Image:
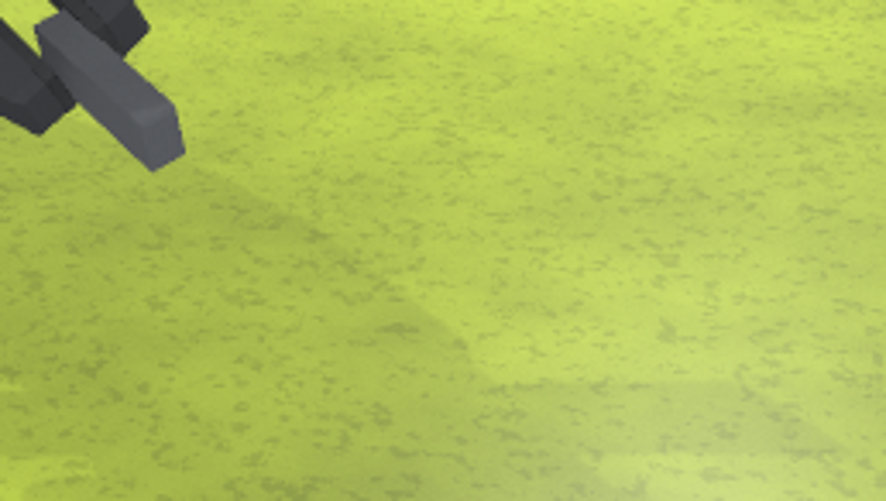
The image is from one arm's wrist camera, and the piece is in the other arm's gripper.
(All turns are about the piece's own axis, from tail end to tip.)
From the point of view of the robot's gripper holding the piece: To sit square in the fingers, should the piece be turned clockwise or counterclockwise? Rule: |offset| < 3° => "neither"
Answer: Clockwise
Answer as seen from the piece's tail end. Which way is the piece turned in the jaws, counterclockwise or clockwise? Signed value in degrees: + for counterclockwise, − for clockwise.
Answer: +18.8
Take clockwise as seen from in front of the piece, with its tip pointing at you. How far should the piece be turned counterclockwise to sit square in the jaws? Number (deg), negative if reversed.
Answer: +18.8
